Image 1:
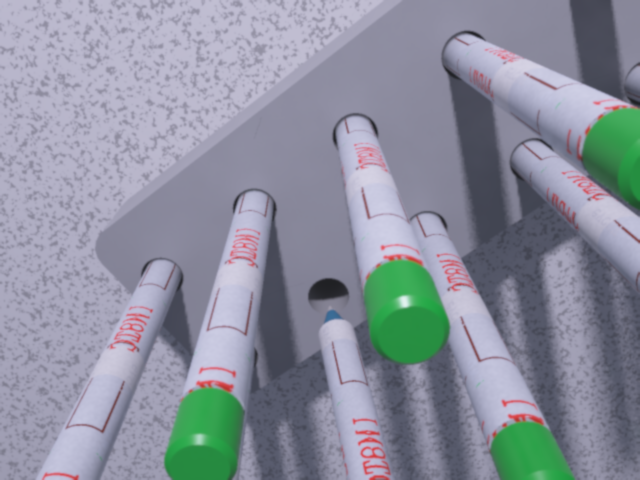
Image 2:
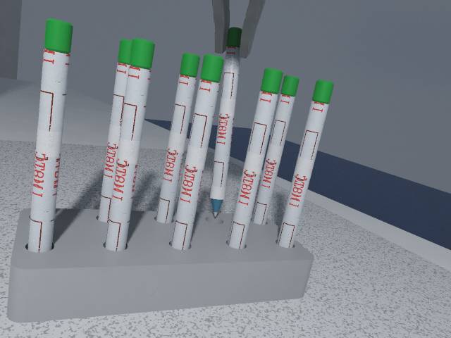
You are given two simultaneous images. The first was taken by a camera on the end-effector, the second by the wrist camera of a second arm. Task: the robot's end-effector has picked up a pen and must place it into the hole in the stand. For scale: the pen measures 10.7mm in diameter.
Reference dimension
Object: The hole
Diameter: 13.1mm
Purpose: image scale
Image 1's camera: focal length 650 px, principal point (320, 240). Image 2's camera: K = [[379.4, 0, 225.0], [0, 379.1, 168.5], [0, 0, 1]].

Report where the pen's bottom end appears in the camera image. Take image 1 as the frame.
(330, 307)
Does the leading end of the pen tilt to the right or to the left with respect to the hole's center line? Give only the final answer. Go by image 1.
Left
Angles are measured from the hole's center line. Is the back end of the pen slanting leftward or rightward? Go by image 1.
It slants rightward.
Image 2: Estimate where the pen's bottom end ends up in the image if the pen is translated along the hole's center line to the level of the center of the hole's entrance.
(214, 218)
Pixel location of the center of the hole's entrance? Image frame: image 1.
(328, 296)
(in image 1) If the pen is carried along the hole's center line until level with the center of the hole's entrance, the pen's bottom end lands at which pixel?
(329, 304)
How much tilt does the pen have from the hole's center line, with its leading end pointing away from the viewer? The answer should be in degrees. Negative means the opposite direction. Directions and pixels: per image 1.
-8
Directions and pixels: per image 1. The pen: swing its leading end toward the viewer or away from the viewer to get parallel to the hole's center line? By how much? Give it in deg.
8 degrees away
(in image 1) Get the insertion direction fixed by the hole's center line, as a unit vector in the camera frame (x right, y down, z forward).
[-0.02, -0.39, 0.92]
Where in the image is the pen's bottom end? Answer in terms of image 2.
(215, 216)
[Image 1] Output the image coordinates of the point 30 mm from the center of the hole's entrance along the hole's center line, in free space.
(331, 348)
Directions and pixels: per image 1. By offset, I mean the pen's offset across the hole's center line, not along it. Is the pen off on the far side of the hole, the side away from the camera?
Yes
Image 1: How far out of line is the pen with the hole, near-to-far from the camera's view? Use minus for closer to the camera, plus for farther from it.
+2.8 mm
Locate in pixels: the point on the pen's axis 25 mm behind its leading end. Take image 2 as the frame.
(219, 181)
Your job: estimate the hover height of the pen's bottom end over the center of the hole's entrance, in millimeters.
2.0
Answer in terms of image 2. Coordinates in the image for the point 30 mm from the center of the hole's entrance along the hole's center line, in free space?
(222, 180)
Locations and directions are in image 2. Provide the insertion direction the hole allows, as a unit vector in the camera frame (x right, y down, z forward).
[-0.19, 0.96, 0.23]
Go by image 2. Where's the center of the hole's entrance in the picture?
(214, 220)
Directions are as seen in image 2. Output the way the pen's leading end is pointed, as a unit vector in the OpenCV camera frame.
[-0.11, 0.99, 0.08]
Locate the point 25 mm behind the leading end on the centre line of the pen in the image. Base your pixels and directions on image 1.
(342, 360)
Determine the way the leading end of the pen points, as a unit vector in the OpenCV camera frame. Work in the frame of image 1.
[-0.13, -0.51, 0.85]
